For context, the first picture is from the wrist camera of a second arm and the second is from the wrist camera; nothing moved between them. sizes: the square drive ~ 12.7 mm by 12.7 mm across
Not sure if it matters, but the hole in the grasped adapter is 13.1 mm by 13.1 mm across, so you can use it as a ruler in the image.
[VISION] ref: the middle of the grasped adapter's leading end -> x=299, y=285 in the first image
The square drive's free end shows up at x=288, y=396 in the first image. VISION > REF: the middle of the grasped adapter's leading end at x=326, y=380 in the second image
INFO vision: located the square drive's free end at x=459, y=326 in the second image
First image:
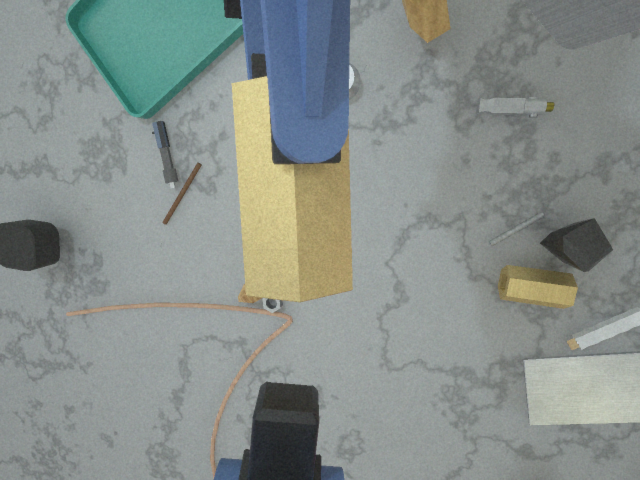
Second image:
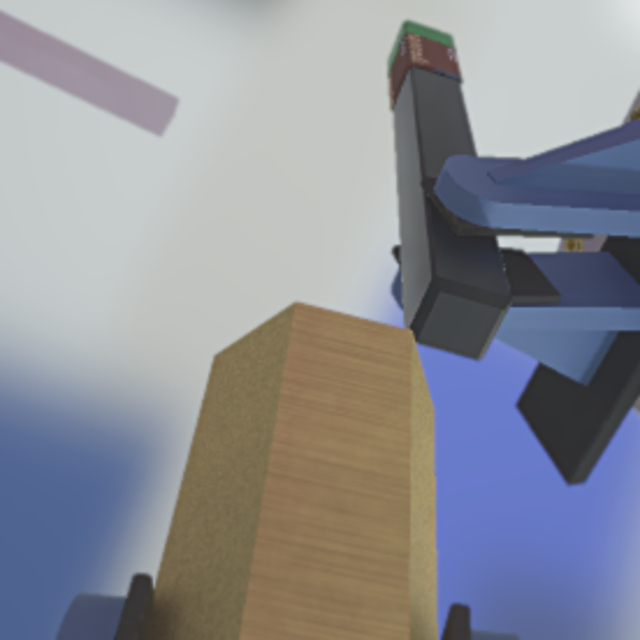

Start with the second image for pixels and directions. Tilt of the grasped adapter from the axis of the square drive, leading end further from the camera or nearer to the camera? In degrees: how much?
nearer, 7 deg
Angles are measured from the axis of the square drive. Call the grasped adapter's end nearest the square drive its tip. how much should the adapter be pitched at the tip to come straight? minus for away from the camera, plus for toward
-7°
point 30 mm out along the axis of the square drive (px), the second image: x=483, y=498
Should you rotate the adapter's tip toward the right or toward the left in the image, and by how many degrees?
Toward the left, 3°
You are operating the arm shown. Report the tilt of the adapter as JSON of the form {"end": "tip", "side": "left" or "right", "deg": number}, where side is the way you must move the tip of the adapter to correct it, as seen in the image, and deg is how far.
{"end": "tip", "side": "left", "deg": 3}
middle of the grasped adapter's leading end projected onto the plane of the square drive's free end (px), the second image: x=332, y=290
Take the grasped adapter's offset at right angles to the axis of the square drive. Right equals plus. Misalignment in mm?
-18 mm
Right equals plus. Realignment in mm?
18 mm
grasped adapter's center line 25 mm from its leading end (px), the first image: x=294, y=183
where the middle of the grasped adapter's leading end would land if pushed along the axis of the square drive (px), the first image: x=292, y=353
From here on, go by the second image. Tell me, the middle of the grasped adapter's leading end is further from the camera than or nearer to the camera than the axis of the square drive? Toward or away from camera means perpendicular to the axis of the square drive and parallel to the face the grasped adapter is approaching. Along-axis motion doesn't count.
nearer
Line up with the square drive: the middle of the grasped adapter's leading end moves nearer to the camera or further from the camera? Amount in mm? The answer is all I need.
further, 7 mm
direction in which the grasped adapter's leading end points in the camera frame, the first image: [0.04, 0.99, 0.14]
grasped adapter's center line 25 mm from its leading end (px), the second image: x=302, y=584
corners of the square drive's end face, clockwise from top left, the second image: x=438, y=288, x=506, y=308, x=478, y=362, x=412, y=344
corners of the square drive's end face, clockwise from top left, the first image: x=265, y=380, x=314, y=384, x=314, y=414, x=259, y=409
